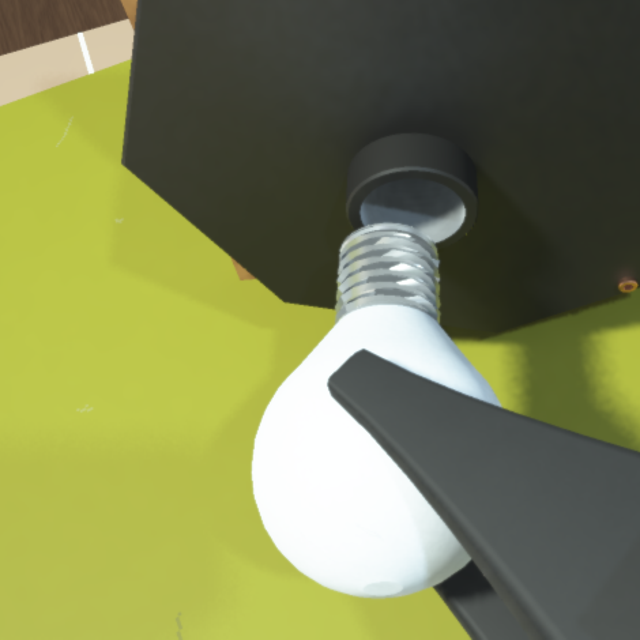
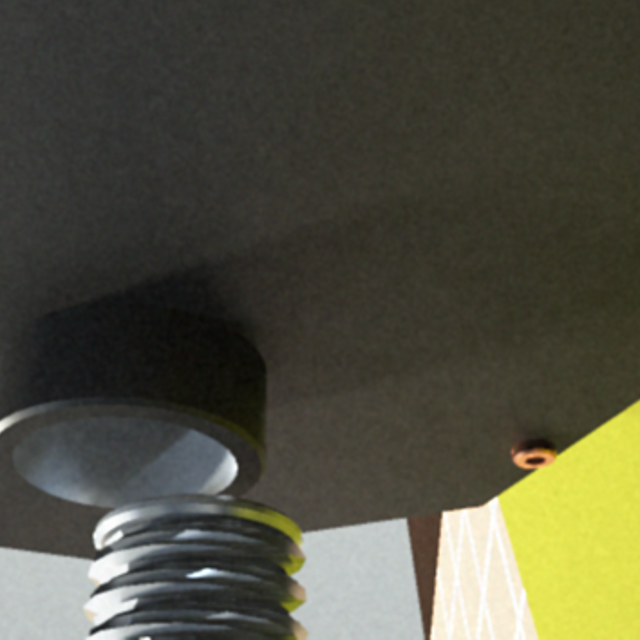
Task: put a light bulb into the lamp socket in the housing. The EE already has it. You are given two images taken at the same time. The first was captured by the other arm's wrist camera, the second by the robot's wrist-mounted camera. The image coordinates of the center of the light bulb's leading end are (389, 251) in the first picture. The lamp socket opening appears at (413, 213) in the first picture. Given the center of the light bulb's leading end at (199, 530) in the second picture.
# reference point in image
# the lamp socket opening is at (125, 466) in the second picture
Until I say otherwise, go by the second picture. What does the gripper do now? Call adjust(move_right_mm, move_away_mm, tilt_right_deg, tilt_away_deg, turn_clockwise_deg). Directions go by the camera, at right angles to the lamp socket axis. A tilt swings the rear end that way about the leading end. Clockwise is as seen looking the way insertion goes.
adjust(-6.2, -4.0, 0, 0, 0)
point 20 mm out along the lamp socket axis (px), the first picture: (414, 312)
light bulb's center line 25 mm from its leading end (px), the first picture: (386, 379)
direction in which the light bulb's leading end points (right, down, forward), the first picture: [-0.08, -0.77, 0.63]
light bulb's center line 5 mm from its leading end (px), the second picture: (196, 598)
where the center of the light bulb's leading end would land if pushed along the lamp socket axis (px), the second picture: (201, 490)
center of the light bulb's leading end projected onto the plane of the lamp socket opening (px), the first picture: (389, 237)
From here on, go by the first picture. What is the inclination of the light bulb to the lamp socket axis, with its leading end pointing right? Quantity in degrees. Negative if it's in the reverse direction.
0.5
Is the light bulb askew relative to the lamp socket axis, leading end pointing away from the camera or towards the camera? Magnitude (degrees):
0.2° away
